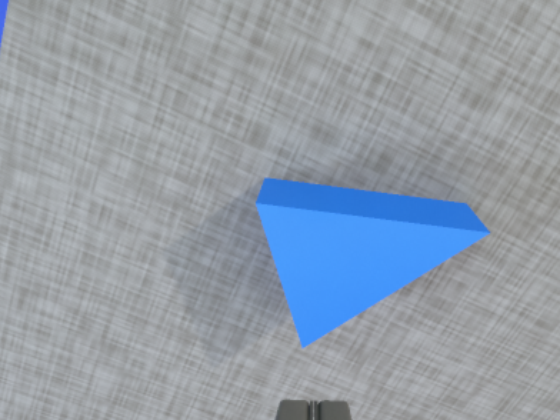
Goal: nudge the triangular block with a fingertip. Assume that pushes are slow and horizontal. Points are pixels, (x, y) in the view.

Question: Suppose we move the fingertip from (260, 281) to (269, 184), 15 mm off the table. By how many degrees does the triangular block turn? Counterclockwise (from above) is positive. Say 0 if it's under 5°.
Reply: -17
